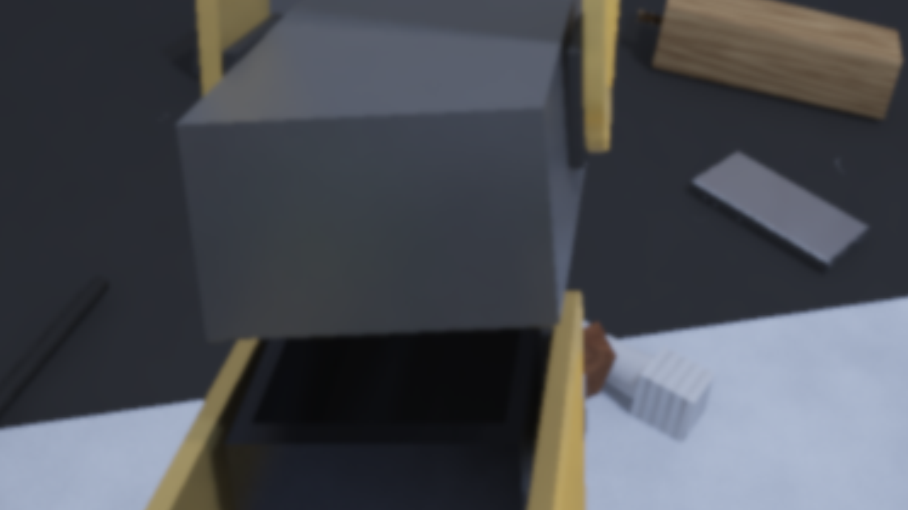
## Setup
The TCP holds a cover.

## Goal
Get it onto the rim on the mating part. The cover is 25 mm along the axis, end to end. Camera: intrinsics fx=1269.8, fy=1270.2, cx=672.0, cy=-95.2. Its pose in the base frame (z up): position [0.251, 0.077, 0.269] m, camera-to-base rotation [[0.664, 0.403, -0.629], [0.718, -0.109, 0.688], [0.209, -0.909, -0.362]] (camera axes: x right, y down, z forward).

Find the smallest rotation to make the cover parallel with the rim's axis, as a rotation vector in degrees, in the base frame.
[4, 8, 2]
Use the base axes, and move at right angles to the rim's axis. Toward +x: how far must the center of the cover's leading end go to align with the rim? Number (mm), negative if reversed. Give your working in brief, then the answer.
Move to the right ≈ -2.9 mm, along [0.48, 0.85, 0.20]
Move away from the viewer ≈ -1.7 mm, along [-0.87, 0.50, -0.05]
x: -2.9 × 0.48 + -1.7 × -0.87 = 0.1 mm
Final answer: 0.1
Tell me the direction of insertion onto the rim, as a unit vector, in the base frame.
[0.14, 0.15, -0.98]
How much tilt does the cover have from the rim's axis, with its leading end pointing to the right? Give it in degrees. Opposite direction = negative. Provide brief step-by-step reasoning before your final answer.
Leading end at (431, 215)
20 mm back along its center line: (417, 69)
If it were straight, that would be at (420, 79)
The difference has a component of 1.9 px to the left
At about 8.2 px/mm, that's 1.9 / 8.2 = 0.2 mm
Its tail end leans asin(0.2 / 20) = 1° that way, so its leading end points to the right
Final answer: 1
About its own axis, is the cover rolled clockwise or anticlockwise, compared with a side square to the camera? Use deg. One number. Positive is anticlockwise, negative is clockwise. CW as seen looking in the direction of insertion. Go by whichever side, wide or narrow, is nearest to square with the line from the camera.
-13
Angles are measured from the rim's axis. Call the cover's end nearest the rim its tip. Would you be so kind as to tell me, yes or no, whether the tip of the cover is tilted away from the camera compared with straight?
No
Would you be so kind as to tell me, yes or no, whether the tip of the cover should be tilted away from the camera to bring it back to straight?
Yes
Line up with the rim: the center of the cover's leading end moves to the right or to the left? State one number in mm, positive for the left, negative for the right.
2.9
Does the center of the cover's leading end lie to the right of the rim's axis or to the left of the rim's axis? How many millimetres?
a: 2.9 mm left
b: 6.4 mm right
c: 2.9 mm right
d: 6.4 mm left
c
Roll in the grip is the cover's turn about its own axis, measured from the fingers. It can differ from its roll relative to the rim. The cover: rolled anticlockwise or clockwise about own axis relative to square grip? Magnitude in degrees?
0 degrees
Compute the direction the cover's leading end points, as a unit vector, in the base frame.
[0.29, 0.08, -0.95]
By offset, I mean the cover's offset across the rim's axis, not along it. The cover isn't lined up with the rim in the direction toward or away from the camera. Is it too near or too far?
Too far
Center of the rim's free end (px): (415, 294)
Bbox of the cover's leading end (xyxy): [206, 125, 592, 342]
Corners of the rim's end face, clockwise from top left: (337, 182), (558, 182), (519, 444), (224, 444)
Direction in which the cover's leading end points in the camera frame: [0.05, 0.98, 0.21]
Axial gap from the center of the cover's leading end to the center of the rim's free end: 10.5 mm
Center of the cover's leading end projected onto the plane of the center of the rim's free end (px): (437, 282)
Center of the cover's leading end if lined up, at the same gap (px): (409, 226)
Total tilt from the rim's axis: 10 degrees
